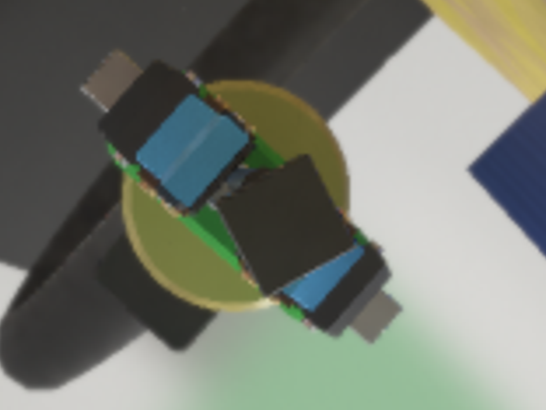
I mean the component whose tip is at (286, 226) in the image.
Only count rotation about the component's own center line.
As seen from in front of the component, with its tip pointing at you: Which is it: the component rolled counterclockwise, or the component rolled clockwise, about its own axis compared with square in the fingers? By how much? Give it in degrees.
clockwise, 20 degrees

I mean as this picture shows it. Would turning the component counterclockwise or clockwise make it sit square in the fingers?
counterclockwise

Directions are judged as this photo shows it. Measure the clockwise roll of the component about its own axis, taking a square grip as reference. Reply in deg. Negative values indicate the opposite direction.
20

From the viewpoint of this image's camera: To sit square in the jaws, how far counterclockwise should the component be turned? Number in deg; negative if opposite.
20
